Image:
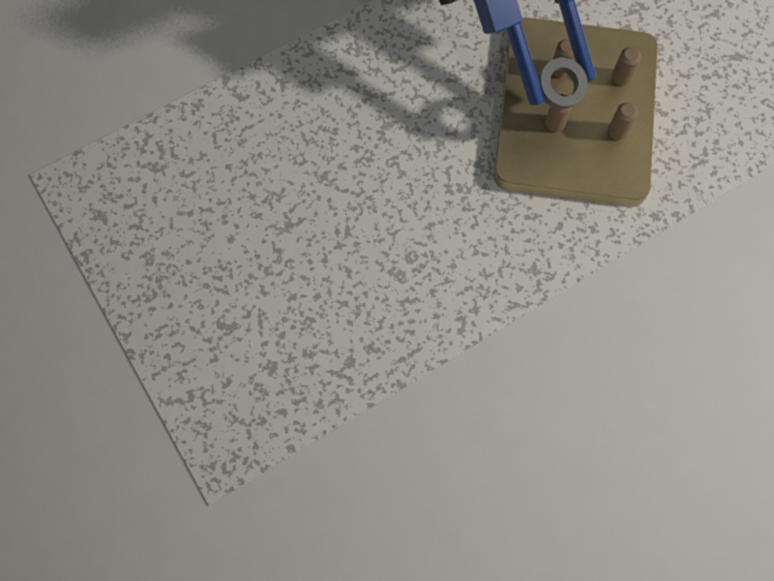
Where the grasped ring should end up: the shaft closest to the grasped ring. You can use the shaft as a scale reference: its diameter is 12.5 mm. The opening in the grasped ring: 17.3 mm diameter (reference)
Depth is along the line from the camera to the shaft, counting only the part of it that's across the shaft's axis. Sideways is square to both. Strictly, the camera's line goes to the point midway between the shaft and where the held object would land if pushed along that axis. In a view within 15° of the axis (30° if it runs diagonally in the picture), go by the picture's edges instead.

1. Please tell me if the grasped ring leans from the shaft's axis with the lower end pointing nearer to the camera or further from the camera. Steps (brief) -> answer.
Lower end at [559, 85]
10 mm back along its center line: [566, 80]
If it were straight, that would be at [563, 76]
The difference has a component of 2.2 px nearer to the camera
At about 1.5 px/mm, that's 2.2 / 1.5 = 1.5 mm
Its upper end leans asin(1.5 / 10) = 9° that way, so its lower end points further from the camera
Final answer: Further
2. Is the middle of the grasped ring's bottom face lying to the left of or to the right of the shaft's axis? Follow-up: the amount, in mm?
Left, 4.9 mm
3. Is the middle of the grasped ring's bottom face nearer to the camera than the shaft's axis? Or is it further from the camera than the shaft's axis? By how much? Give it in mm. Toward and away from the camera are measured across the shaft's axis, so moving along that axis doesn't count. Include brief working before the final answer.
Lower end at [559, 85], shaft at [562, 101]
Gap along the axis ≈ 7.6 mm
Pushed straight on, it lands at [557, 92]
Its miss has a component of 6.8 px further from the camera
Scale that way ≈ 1.47 px/mm
Offset = 6.8 / 1.47 = 4.6 mm
Final answer: Further, 4.6 mm
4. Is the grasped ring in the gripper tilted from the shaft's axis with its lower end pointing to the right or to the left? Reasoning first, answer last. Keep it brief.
Lower end at [559, 85]
10 mm back along its center line: [566, 80]
If it were straight, that would be at [563, 76]
The difference has a component of 4.7 px to the right
At about 1.75 px/mm, that's 4.7 / 1.75 = 2.7 mm
Its upper end leans asin(2.7 / 10) = 16° that way, so its lower end points to the left
Final answer: Left
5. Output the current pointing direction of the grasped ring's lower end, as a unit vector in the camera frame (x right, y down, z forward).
[-0.21, 0.09, 0.97]
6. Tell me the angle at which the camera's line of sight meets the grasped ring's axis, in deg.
29 degrees
